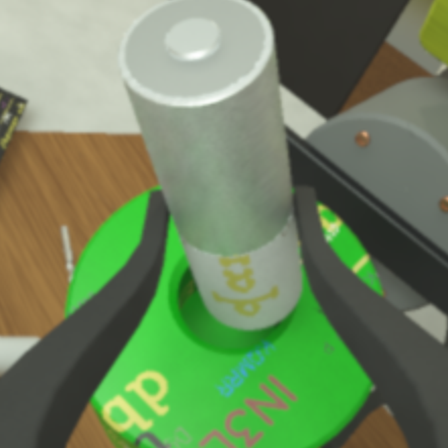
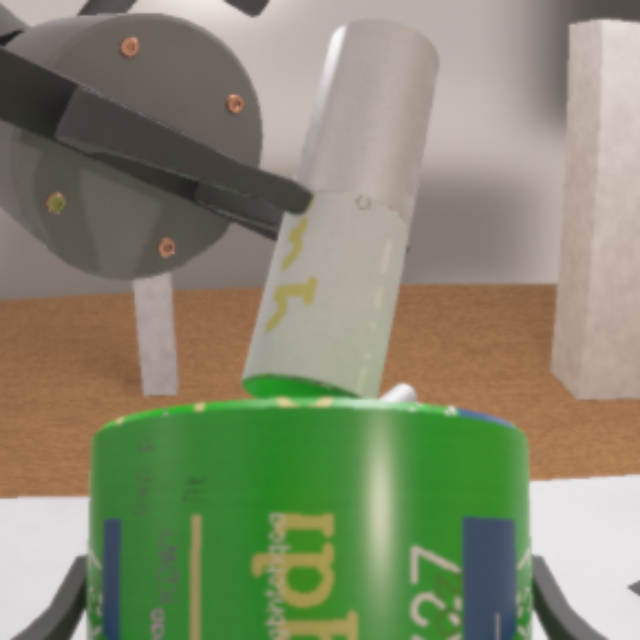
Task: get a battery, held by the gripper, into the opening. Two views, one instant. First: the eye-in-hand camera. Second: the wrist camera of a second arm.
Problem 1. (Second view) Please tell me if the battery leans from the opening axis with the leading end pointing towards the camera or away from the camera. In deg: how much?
Towards, 4°
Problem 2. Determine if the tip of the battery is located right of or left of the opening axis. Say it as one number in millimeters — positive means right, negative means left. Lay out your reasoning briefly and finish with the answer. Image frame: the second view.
Leading end at (307, 400), opening at (323, 439)
Gap along the axis ≈ 5.6 mm
Pushed straight in, it lands at (307, 436)
Its miss has a component of 15.9 px left
Scale that way ≈ 6.5 px/mm
Offset = 15.9 / 6.5 = 2.4 mm
Answer: -2.4
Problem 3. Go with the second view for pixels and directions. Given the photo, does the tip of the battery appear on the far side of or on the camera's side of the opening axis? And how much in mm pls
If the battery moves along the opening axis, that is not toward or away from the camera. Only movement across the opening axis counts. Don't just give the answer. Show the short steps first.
The second view: leading end at (307, 400), opening at (323, 439)
The first view: leading end at (251, 284), opening at (232, 293)
Let g be the gap along the axis, d the offset away from the second view's camera, and s the offset to the right in the second view
s ≈ -2.4 mm
In the second view it looks 6.0 mm out along the axis: 0.99 g - 0.16 d = 6.0
In the first view it looks 2.7 mm out along the axis: 0.35 g - 0.78 d + 0.51 s = 2.7
Solving: g = 5.7 mm, d = -2.5 mm
Answer: Camera's side, 2.5 mm
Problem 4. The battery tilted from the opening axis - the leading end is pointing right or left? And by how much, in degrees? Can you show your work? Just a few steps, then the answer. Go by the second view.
Leading end at (307, 400)
50 mm back along its center line: (366, 136)
If it were straight, that would be at (307, 119)
The difference has a component of 59.5 px right
At about 5.69 px/mm, that's 59.5 / 5.69 = 10.5 mm
Its tail end leans asin(10.5 / 50) = 12° that way, so its leading end points left
Answer: Left, 12°
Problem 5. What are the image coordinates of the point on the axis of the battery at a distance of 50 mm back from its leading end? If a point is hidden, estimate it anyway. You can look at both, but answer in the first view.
(216, 136)
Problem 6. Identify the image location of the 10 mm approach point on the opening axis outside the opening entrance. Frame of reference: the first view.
(236, 276)
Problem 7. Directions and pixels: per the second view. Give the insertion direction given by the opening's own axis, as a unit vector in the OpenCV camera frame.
[0.00, 0.98, -0.20]
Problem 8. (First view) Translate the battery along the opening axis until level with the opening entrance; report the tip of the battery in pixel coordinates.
(249, 293)
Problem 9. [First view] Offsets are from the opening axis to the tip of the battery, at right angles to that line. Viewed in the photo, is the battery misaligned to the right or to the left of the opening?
Right
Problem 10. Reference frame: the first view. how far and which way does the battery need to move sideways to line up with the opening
3.4 mm left
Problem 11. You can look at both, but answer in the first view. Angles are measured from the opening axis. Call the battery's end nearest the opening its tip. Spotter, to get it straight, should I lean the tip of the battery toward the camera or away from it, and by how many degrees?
Away from the camera, 3°
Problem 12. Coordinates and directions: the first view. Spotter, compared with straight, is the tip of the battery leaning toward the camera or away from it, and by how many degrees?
Toward the camera, 3°
